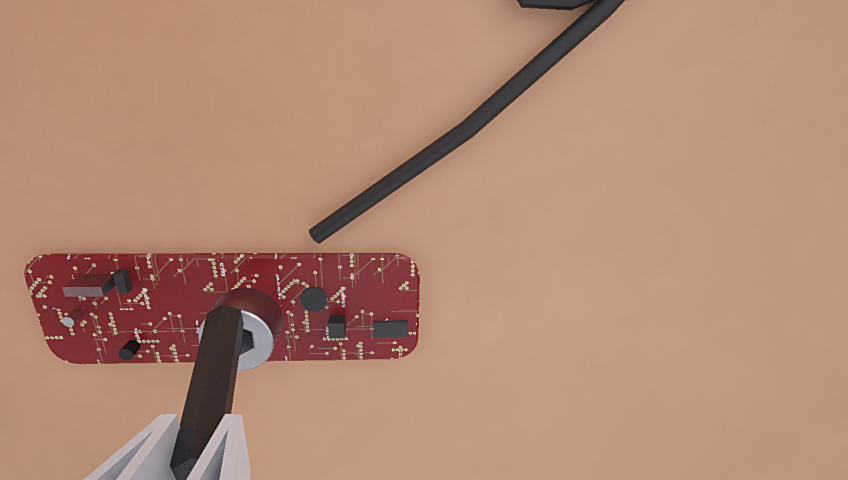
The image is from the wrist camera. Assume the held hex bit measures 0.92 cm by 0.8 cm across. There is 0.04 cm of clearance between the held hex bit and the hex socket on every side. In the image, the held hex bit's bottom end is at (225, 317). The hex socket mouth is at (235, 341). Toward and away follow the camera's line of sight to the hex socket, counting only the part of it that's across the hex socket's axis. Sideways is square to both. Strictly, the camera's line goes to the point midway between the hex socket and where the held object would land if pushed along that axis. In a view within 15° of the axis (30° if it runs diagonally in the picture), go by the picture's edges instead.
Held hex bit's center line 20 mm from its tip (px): (214, 376)
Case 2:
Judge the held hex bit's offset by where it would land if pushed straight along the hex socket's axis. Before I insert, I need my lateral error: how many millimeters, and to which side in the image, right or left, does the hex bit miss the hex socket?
5.1 mm, left
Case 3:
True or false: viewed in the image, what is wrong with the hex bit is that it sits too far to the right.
False
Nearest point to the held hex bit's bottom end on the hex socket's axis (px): (232, 348)
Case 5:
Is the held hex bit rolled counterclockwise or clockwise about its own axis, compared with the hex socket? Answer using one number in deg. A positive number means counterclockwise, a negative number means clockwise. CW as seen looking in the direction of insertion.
1
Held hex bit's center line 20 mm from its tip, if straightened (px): (195, 367)
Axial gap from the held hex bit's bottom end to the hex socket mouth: 0.0029 m
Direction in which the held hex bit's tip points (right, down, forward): [-0.22, -0.52, 0.83]
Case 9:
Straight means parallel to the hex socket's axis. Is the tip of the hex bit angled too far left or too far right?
Too far left
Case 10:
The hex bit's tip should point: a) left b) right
b
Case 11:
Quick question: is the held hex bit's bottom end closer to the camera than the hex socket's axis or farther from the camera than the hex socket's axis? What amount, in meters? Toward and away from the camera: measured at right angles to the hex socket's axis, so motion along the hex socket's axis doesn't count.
0.0079 m closer
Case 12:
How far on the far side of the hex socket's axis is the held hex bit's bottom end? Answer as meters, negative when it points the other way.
-0.0079
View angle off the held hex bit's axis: 40 degrees
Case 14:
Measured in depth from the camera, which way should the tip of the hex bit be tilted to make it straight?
Away from the camera
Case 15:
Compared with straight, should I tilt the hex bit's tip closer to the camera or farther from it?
Farther from the camera.
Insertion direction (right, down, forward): [-0.06, -0.39, 0.92]
